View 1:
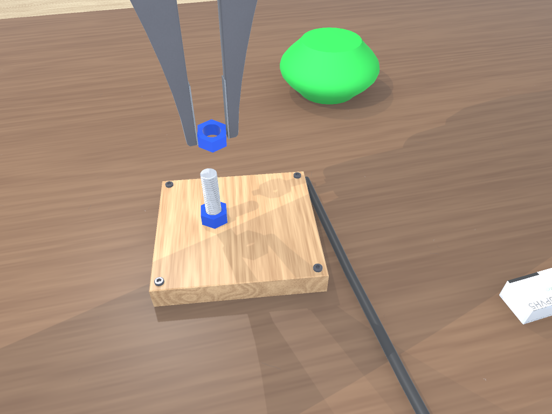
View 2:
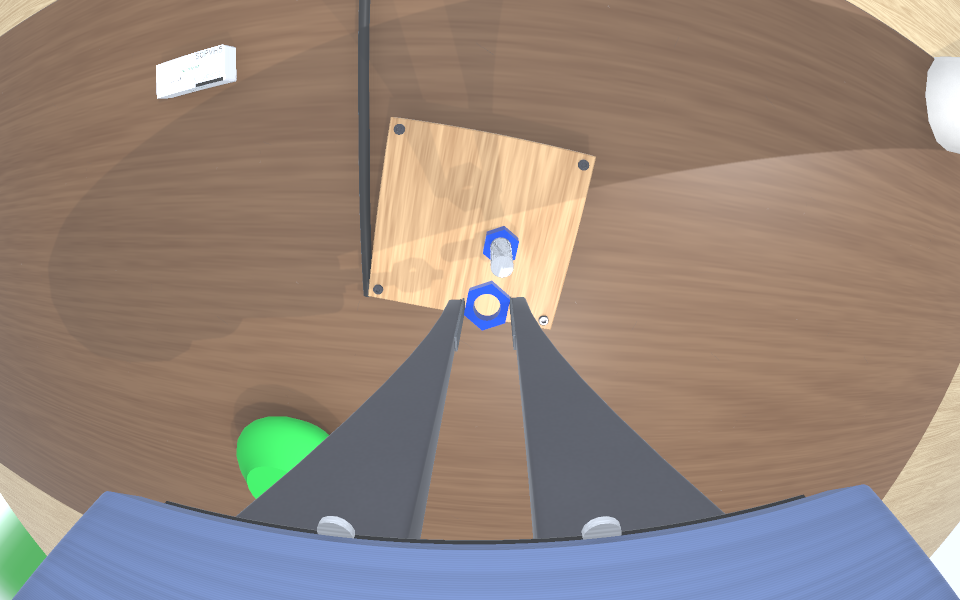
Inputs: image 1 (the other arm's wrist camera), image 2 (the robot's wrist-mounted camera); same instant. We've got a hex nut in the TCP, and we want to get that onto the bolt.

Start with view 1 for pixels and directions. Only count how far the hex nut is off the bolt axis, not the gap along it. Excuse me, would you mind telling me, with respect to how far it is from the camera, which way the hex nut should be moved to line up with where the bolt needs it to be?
Nearer the camera
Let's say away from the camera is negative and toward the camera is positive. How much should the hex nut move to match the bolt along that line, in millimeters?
+10.7 mm
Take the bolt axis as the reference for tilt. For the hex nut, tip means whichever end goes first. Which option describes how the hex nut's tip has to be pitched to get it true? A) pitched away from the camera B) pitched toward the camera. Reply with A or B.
B
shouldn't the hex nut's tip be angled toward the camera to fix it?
yes
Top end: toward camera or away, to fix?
away
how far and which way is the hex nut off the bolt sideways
4.8 mm right
